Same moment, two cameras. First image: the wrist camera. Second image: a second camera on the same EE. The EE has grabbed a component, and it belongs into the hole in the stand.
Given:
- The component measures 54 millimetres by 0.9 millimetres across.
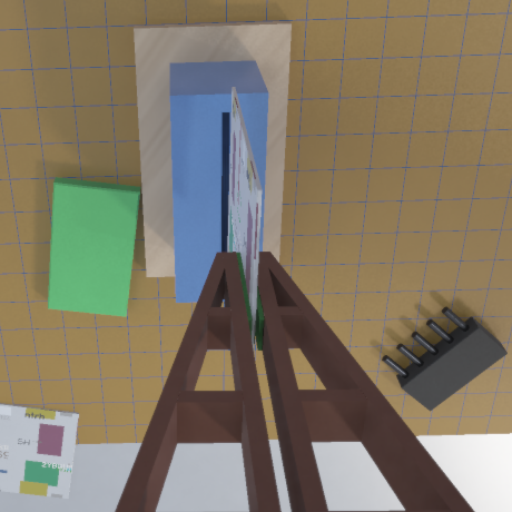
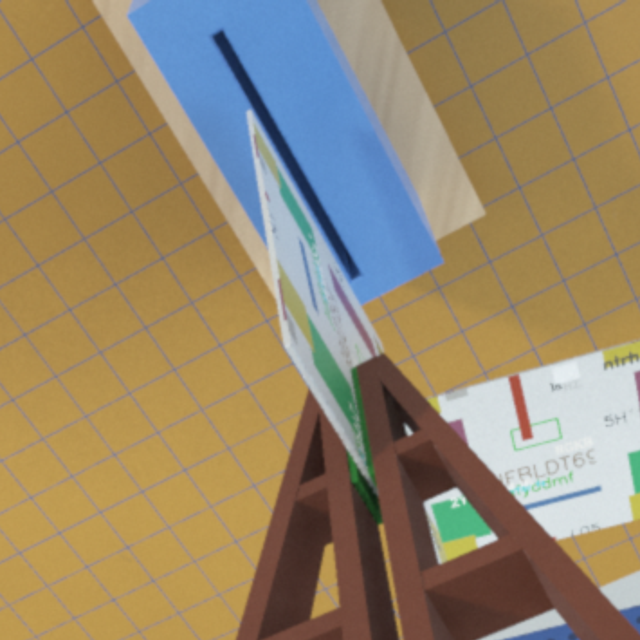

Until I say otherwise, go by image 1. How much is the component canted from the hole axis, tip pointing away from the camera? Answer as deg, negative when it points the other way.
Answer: +3
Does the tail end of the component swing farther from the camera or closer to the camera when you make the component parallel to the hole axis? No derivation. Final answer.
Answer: Farther
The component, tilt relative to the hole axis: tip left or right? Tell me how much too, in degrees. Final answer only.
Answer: 1 degree right
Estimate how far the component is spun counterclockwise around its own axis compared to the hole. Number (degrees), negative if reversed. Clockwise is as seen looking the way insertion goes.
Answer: -1
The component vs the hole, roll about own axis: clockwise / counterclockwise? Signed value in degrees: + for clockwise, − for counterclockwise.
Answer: +1
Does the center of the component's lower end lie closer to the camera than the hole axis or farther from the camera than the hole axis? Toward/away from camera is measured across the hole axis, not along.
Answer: Closer
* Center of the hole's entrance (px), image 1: [225, 198]
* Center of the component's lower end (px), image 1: [230, 178]
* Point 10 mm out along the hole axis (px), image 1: [227, 211]
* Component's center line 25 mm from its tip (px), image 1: [235, 208]
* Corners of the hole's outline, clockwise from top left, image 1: [222, 113], [230, 112], [228, 273], [221, 273]
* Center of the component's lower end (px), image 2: [317, 233]
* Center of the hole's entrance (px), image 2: [290, 162]
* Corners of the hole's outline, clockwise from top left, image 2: [211, 37], [222, 30], [361, 275], [351, 281]
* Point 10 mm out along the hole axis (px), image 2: [292, 179]
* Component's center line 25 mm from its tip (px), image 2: [332, 292]
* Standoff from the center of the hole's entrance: 11 mm
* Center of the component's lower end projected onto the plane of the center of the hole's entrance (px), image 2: [314, 212]
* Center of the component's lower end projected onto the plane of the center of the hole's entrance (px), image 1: [228, 165]
